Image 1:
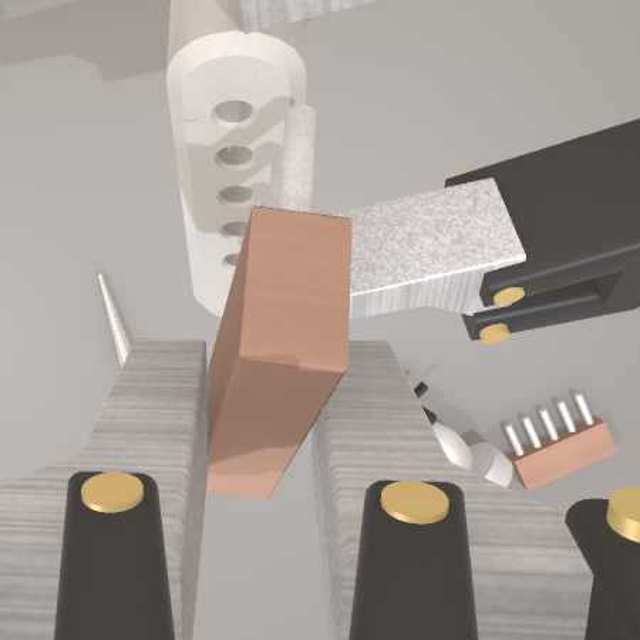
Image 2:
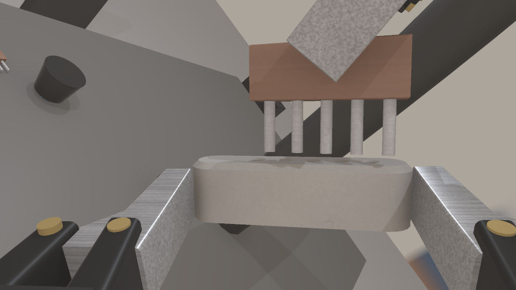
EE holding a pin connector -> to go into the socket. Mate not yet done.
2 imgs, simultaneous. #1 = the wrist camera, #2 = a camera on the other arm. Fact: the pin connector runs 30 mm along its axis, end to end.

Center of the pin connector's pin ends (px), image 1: (274, 199)
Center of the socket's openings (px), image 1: (237, 197)
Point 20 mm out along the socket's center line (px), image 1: (235, 347)
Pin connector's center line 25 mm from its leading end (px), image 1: (259, 400)
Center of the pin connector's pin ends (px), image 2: (325, 153)
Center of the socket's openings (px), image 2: (312, 160)
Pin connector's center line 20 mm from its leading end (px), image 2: (326, 79)
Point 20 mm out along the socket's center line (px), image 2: (313, 89)
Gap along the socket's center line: 2.9 mm
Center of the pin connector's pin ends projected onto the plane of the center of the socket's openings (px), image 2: (325, 163)
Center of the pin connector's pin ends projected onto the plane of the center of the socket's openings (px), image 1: (274, 179)
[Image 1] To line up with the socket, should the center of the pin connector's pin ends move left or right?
Left
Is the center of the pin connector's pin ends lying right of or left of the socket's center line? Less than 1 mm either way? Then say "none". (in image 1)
Right
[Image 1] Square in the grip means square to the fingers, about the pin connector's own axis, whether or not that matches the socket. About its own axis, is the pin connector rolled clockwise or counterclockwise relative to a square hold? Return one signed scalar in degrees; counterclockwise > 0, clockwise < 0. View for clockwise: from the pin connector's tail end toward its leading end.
-9
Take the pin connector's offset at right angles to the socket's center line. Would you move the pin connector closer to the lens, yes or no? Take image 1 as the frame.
No
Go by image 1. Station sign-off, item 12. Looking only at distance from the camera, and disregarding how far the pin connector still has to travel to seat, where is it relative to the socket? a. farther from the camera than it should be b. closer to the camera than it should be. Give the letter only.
b
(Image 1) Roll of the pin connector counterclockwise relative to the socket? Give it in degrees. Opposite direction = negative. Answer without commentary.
-9
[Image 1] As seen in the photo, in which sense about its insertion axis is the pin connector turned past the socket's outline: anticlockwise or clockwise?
clockwise
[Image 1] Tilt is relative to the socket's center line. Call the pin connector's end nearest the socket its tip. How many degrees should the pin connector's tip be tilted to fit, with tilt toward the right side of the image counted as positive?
-4°
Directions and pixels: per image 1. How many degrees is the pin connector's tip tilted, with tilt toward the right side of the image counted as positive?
4°
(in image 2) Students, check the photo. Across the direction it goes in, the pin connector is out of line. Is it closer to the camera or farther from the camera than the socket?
Closer
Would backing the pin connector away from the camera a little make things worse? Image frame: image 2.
No
